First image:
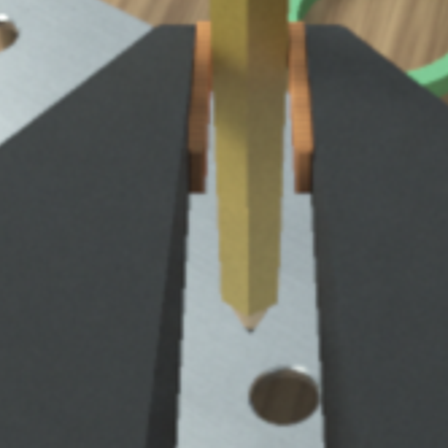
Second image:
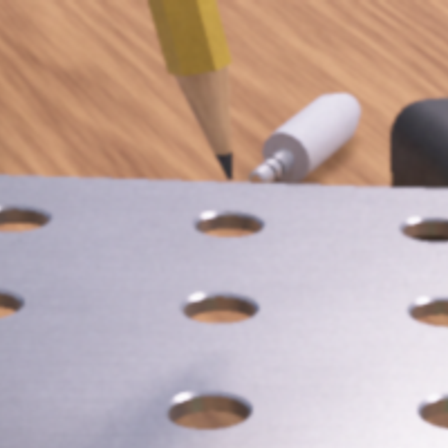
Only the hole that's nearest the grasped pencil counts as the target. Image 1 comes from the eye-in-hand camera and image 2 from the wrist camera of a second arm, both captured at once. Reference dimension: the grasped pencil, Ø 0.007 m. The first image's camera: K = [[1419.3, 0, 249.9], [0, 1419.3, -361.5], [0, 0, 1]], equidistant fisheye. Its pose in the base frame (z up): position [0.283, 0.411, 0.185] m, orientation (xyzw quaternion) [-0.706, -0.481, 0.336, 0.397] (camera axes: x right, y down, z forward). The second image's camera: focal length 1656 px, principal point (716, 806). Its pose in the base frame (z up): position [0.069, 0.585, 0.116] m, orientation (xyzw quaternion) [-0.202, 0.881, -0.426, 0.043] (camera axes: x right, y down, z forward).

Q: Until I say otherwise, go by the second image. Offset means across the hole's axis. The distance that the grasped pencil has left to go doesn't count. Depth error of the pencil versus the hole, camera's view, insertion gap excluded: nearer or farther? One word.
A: farther

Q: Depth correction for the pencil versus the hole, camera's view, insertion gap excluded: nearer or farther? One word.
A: nearer

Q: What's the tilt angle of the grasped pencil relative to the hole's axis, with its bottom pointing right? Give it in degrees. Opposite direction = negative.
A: +10

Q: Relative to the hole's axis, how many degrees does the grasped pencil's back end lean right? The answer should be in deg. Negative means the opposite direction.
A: -10

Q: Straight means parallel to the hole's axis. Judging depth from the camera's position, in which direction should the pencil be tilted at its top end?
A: Toward the camera's position

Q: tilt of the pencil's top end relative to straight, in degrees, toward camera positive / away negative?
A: -6°
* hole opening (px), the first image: (285, 395)
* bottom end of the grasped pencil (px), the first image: (250, 330)
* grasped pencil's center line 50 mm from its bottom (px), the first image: (250, 101)
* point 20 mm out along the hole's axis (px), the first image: (272, 303)
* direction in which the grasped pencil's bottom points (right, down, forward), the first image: [0.00, 0.78, 0.62]
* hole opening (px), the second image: (219, 307)
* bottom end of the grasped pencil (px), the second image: (230, 179)
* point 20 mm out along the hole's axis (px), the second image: (202, 134)
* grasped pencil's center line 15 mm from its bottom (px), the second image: (191, 37)
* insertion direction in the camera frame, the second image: [-0.10, 0.77, 0.63]
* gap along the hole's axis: 15 mm
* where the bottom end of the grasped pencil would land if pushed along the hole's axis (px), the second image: (241, 302)
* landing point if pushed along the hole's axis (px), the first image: (261, 395)

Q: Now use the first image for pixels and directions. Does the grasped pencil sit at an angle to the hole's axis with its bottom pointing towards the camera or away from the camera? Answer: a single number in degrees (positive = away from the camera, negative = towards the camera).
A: +12

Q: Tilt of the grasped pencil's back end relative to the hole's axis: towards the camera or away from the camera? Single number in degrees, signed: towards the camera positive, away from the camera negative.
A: +12
